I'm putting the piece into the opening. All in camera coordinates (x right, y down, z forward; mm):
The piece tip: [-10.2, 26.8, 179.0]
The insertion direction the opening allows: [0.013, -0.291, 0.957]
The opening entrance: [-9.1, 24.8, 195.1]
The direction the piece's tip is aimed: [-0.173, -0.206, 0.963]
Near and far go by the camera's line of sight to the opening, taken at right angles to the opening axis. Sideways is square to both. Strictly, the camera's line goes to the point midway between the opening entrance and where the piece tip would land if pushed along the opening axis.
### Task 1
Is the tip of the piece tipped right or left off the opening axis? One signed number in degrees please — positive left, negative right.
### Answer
10
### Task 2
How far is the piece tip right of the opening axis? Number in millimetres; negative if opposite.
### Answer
-1.3
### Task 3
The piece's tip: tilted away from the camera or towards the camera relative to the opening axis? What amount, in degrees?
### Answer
Away, 6°
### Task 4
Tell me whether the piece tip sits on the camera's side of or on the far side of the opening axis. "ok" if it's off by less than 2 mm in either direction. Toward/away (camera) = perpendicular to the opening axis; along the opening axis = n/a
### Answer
Camera's side
